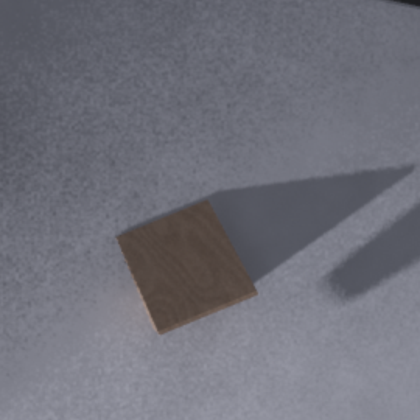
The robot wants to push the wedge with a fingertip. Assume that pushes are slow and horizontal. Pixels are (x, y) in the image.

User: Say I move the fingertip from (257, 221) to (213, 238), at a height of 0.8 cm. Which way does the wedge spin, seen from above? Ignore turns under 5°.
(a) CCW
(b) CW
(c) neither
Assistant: a
